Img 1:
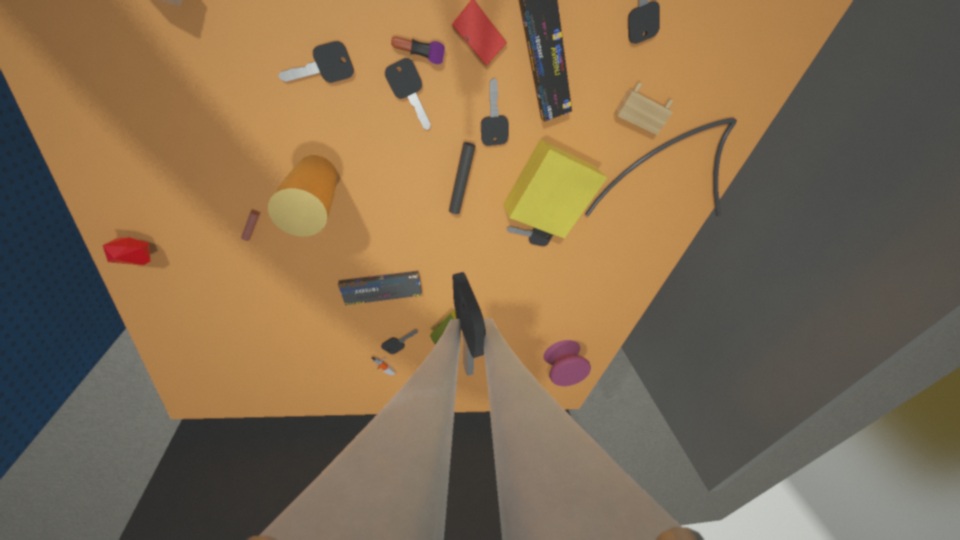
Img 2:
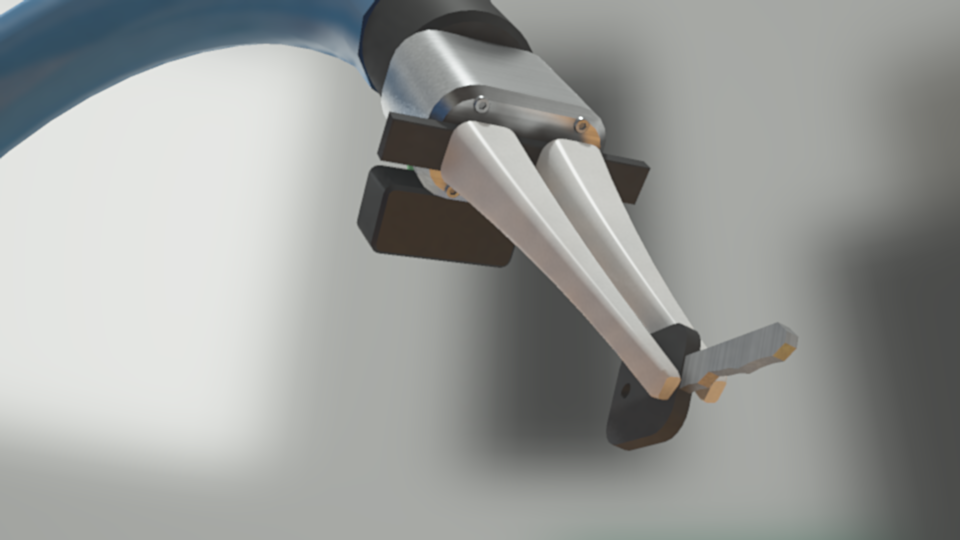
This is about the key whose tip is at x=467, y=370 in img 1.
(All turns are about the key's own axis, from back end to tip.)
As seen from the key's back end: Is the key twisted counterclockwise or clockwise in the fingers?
counterclockwise
